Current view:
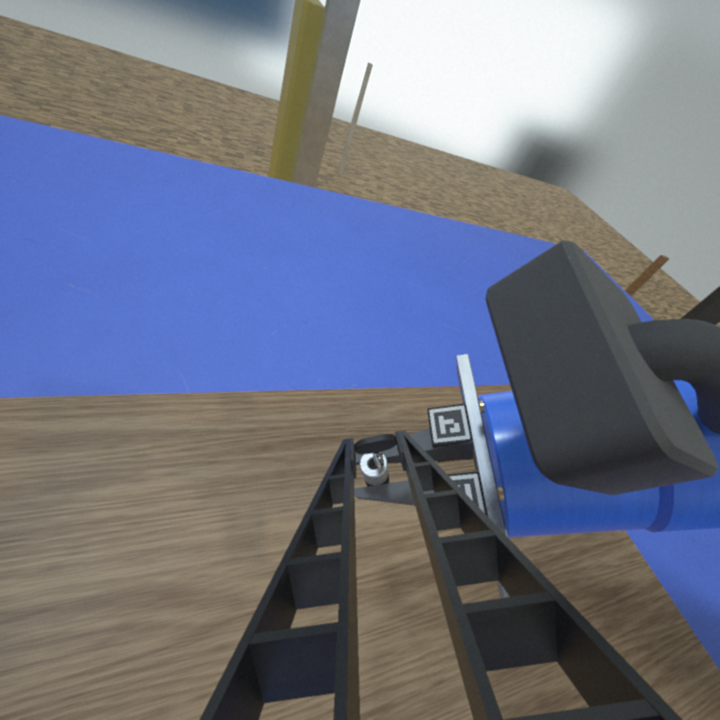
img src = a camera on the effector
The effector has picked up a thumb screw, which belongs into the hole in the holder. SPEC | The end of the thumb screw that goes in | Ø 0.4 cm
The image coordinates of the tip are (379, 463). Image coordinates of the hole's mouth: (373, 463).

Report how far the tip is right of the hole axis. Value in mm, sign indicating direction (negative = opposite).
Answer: +3
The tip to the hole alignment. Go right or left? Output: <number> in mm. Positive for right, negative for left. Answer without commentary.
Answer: -3
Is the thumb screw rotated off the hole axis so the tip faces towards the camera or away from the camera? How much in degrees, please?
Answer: 0 degrees
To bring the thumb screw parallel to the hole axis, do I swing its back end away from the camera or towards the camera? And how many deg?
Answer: 0 degrees
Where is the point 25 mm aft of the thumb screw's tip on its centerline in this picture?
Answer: (375, 442)
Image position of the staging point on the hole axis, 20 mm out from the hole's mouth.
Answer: (369, 447)
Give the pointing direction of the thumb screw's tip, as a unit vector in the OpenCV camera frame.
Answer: [0.11, 0.54, 0.84]
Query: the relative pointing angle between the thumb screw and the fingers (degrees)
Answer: 45 degrees
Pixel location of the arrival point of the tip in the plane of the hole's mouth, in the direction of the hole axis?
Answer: (380, 465)
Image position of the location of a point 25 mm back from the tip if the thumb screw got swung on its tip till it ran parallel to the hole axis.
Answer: (375, 442)
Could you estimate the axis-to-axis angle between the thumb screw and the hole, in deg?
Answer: 1 degree
